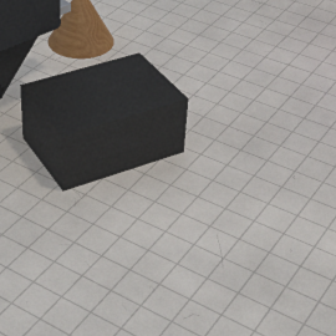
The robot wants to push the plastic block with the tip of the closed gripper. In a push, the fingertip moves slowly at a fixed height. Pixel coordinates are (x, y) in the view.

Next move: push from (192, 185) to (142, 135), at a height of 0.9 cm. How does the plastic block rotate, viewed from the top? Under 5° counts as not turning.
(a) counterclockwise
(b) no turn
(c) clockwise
a
